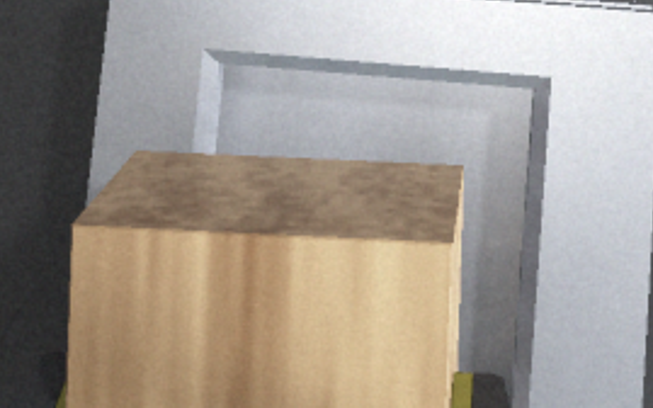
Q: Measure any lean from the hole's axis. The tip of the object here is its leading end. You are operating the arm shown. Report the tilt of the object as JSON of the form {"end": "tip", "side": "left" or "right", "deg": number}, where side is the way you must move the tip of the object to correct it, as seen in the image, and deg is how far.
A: {"end": "tip", "side": "left", "deg": 3}

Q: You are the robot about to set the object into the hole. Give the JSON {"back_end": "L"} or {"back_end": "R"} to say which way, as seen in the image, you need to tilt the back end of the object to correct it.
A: {"back_end": "R"}

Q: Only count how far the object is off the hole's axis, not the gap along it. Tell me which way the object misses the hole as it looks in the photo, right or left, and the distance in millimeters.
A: Left, 6 millimeters

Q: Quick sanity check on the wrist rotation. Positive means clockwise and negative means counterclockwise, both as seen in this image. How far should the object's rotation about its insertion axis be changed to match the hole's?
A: 3°

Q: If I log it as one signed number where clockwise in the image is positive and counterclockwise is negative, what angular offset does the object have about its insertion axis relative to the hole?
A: -3°

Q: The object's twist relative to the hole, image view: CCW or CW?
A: CCW

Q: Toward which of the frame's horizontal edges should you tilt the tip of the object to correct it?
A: Toward the bottom edge

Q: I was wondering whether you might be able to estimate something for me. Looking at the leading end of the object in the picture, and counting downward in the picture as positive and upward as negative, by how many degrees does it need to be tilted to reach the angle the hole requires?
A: +8°

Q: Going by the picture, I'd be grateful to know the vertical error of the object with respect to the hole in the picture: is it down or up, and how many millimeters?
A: Down, 5 mm
